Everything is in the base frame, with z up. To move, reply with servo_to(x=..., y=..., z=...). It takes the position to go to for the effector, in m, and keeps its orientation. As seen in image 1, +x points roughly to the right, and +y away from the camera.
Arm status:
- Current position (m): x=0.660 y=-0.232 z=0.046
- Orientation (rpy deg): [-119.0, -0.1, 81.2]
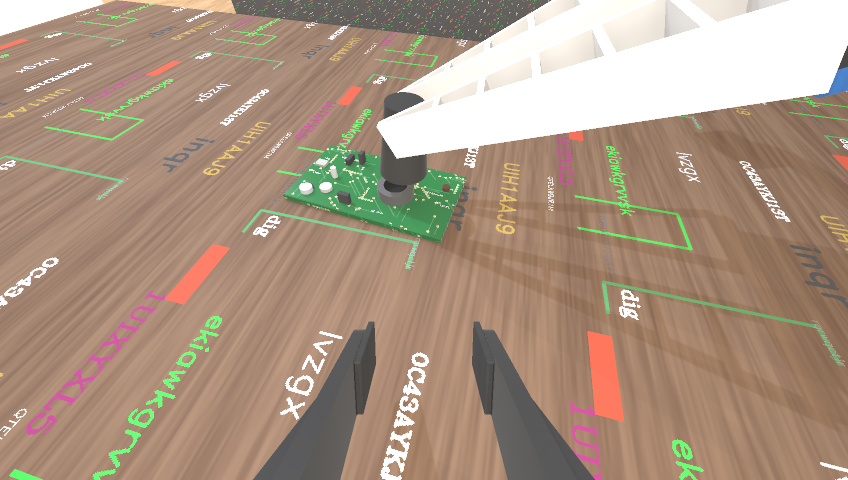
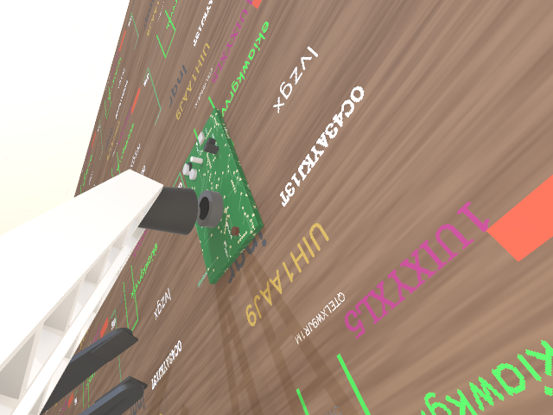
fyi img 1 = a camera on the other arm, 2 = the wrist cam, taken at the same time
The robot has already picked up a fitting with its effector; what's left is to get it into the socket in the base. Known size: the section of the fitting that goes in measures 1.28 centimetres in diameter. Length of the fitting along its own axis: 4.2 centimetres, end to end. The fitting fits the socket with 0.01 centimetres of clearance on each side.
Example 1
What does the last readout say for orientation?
[-119.0, -0.1, 81.2]
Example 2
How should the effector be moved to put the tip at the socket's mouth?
servo_to(x=0.655, y=-0.231, z=0.041)
